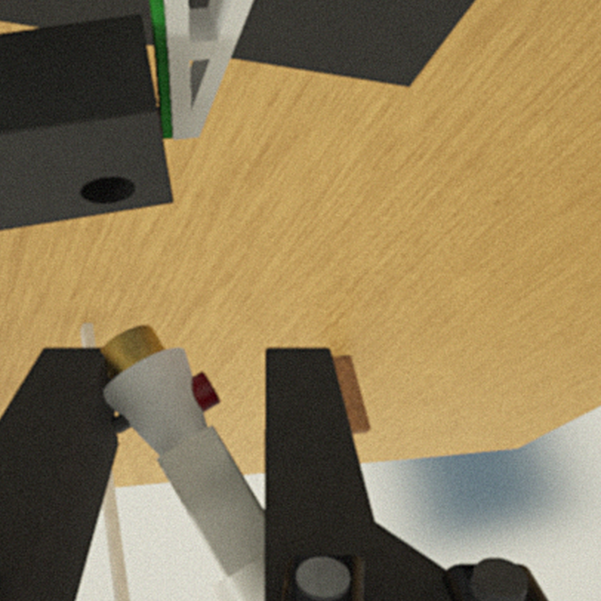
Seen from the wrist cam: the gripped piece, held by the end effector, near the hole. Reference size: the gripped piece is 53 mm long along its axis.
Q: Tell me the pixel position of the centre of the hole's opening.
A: [108, 190]
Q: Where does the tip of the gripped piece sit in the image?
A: [125, 341]
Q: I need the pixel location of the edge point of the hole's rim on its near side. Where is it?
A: [106, 176]
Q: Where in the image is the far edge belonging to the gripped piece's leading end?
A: [126, 350]
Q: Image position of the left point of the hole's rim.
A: [80, 193]
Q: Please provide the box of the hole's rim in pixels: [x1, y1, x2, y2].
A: [80, 176, 135, 203]
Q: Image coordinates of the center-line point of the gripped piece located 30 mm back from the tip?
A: [235, 529]
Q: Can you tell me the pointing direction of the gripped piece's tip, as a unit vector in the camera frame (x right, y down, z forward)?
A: [-0.52, -0.82, 0.21]
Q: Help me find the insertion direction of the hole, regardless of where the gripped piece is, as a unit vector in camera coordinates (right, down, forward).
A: [-0.19, -0.94, 0.27]
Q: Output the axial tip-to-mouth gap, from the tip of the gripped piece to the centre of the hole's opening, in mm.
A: 28 mm
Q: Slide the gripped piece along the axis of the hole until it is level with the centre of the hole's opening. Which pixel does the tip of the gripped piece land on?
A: [97, 163]
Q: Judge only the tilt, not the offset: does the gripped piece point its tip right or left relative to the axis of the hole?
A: left
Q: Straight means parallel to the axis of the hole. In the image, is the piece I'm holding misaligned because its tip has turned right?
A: No
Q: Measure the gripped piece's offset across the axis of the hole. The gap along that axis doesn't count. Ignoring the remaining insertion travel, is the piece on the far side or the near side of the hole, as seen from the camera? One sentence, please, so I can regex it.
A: It is on the near side.
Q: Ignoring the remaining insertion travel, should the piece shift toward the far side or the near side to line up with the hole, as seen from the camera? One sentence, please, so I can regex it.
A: It should shift toward the far side.
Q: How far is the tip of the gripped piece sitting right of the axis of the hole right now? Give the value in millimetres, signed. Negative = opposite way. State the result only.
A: -1
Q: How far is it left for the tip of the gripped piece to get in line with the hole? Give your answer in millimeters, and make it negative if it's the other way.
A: -1
